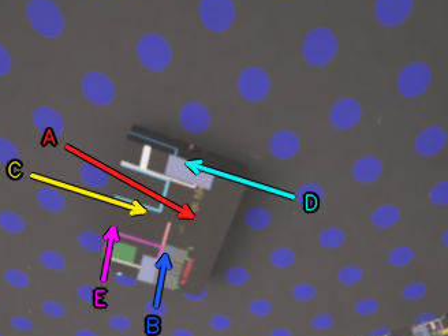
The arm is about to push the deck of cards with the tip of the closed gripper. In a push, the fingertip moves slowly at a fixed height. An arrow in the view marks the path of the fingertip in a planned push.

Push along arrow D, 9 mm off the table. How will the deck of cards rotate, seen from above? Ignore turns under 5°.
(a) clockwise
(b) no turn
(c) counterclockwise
c
